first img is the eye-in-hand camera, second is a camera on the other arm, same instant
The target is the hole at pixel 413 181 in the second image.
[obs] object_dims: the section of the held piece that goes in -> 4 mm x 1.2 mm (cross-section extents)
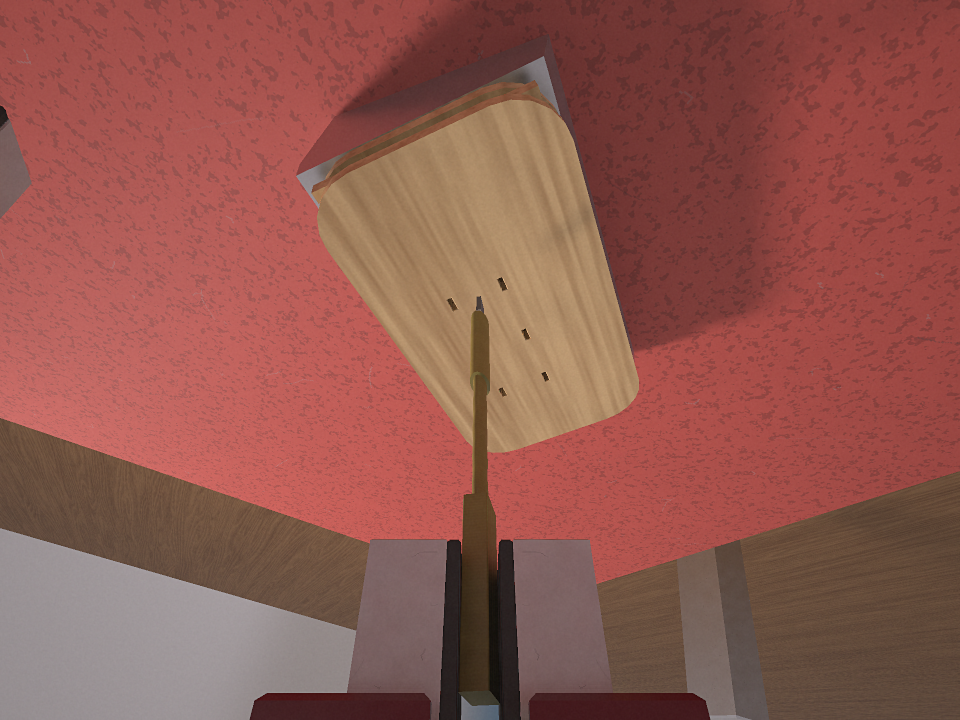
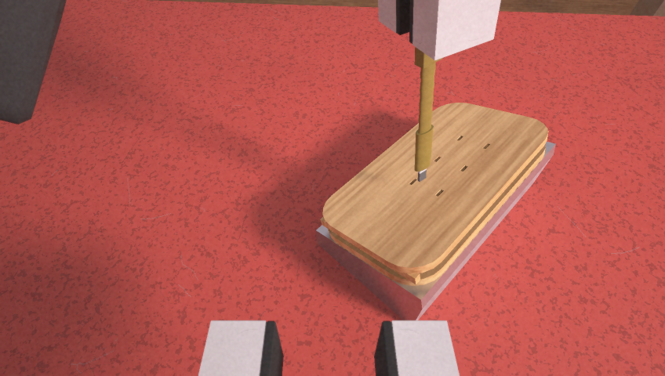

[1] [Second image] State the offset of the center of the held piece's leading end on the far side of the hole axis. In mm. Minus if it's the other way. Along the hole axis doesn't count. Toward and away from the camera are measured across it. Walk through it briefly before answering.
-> The second image: leading end at (421, 179), hole at (413, 181)
The first image: leading end at (480, 302), hole at (502, 284)
Let g be the gap along the axis, d the offset away from the second image's camera, and s the offset to the right in the second image
s ≈ 4.1 mm
In the second image it looks 0.6 mm out along the axis: 0.75 g + 0.66 d - 0.01 s = 0.6
In the first image it looks -6.9 mm across the axis (right is positive): 0.75 d - 0.67 s = -6.9
Solving: g = 5.7 mm, d = -5.5 mm
Answer: -5.5
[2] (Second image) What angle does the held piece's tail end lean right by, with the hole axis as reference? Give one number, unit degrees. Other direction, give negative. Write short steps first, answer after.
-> Leading end at (421, 179)
50 mm back along its center line: (427, 83)
If it were straight, that would be at (413, 79)
The difference has a component of 13.5 px right
At about 2.81 px/mm, that's 13.5 / 2.81 = 4.8 mm
Its tail end leans asin(4.8 / 50) = 6° that way, so its leading end points left
Answer: 6
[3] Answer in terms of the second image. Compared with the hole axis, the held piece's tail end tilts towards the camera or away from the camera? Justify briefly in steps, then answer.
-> If it were straight, the held piece would be seen about 49° from end-on
It's seen about 44° from end-on
Its tail end leans 49 - 44 = 5° towards the camera, so its leading end points away from the camera
Answer: Towards
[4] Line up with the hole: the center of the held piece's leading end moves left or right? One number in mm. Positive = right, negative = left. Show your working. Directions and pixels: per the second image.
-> Leading end at (421, 179), hole at (413, 181)
Gap along the axis ≈ 5.7 mm
Pushed straight in, it lands at (422, 188)
Its miss has a component of 8.9 px right
Scale that way ≈ 2.15 px/mm
Offset = 8.9 / 2.15 = 4.1 mm
Answer: -4.1
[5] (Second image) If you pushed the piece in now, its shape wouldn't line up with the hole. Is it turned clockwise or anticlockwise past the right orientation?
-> It's turned clockwise past it.
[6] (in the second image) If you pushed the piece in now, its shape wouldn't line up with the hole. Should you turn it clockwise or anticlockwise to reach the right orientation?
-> Turn it anticlockwise.
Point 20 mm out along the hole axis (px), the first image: (514, 331)
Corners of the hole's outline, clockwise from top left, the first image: (497, 279), (502, 277), (507, 289), (502, 291)
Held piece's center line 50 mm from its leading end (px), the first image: (480, 464)
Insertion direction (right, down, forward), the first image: [-0.12, -0.68, 0.72]
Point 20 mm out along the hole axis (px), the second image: (409, 148)
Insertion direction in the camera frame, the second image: [0.23, 0.73, 0.65]
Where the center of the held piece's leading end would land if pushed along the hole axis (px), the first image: (477, 289)
